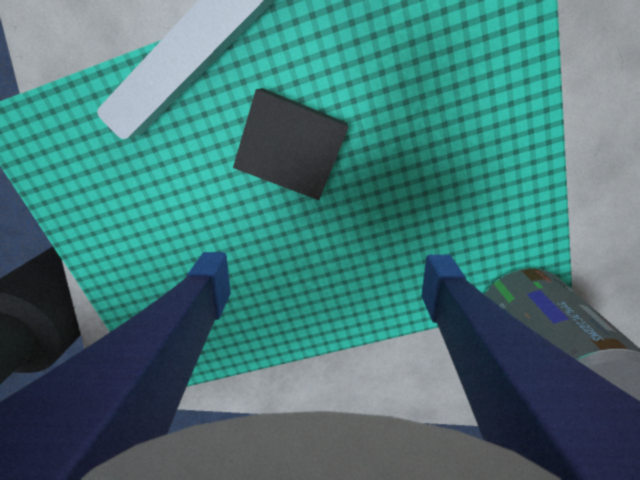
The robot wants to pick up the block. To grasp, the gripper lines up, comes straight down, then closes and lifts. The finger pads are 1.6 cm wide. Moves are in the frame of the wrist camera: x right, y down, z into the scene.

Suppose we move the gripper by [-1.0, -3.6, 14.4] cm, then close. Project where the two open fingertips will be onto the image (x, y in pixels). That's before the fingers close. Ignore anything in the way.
[261, 209] and [358, 210]

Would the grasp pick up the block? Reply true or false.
false
